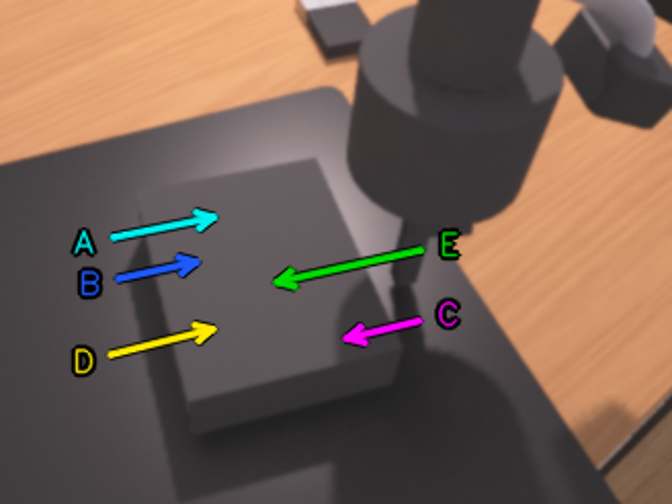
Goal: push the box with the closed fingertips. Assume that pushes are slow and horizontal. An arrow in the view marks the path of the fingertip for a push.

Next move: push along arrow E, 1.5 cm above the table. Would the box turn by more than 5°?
No
